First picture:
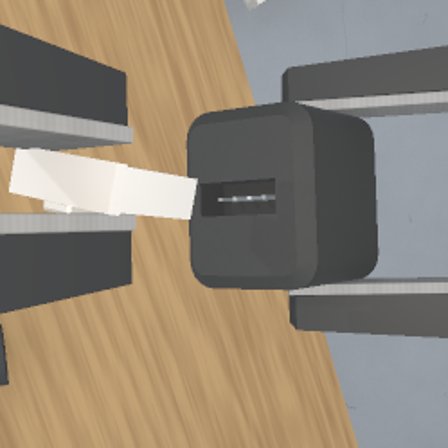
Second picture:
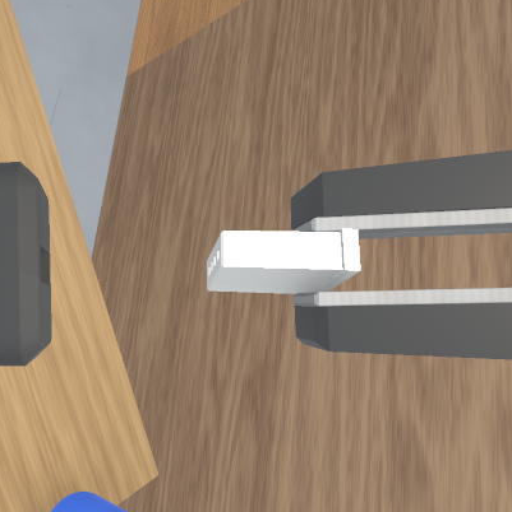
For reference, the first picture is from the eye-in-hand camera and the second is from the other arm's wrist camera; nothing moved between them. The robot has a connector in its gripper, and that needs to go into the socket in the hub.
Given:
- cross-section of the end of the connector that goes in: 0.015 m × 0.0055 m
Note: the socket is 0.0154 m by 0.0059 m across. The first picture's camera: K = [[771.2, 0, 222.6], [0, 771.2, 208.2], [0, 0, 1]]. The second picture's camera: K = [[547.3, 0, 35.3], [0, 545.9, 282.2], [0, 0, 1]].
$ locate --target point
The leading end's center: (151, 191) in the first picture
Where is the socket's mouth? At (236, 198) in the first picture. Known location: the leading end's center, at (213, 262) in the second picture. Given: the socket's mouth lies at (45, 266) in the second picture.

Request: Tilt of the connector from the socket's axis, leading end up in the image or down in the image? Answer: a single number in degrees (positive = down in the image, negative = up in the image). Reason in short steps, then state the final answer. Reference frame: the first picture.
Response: Leading end at (151, 191)
10 mm back along its center line: (104, 184)
If it were straight, that would be at (100, 189)
The difference has a component of 5.0 px up in the image
At about 7.8 px/mm, that's 5.0 / 7.8 = 0.6 mm
Its rear end leans asin(0.6 / 10) = 3° that way, so its leading end points down in the image
Final answer: 3

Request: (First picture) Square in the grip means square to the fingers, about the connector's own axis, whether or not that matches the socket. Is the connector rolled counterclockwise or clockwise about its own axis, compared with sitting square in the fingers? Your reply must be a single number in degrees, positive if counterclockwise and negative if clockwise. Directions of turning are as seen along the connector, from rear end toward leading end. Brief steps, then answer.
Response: Across its leading end, its midline runs from (147, 210) to (154, 171)
Square in the fingers, that would run from (151, 210) to (151, 171)
So it's rolled about 12° clockwise
Final answer: -12

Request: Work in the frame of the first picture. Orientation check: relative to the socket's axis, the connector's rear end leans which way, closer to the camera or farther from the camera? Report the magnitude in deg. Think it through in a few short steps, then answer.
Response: Leading end at (151, 191)
10 mm back along its center line: (104, 184)
If it were straight, that would be at (100, 189)
The difference has a component of 2.8 px closer to the camera
At about 5.7 px/mm, that's 2.8 / 5.7 = 0.5 mm
Its rear end leans asin(0.5 / 10) = 3° that way, so its leading end points farther from the camera
Final answer: closer, 3 degrees

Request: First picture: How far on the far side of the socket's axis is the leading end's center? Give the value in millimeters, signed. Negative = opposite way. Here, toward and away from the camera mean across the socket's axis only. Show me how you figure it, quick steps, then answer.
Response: The first picture: leading end at (151, 191), socket at (236, 198)
The second picture: leading end at (213, 262), socket at (45, 266)
Let g be the gap along the axis, d the offset away from the first picture's camera, and s the offset downward in the first picture
s ≈ -0.7 mm
In the first picture it looks 11.9 mm out along the axis: 0.56 g + 0.83 d = 11.9
In the second picture it looks 26.4 mm out along the axis: 1.0 g + 0.1 d + 0.01 s = 26.4
Solving: g = 26.8 mm, d = -3.7 mm
Final answer: -3.7

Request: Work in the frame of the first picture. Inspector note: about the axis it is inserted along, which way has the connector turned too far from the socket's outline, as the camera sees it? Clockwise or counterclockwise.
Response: clockwise
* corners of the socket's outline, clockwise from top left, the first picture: (200, 183), (274, 178), (276, 213), (201, 217)
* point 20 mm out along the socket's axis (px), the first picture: (162, 196)
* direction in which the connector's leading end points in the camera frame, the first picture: [0.53, 0.07, 0.85]
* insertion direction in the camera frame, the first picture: [0.57, 0.00, 0.82]
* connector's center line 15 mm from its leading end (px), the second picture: (315, 265)
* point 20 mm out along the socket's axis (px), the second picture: (165, 263)
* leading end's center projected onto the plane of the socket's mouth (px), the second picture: (42, 267)
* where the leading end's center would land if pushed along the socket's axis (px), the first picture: (255, 194)

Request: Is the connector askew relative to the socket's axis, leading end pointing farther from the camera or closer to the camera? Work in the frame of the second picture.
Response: farther

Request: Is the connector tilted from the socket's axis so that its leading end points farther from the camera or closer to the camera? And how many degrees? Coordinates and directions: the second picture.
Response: farther, 3 degrees
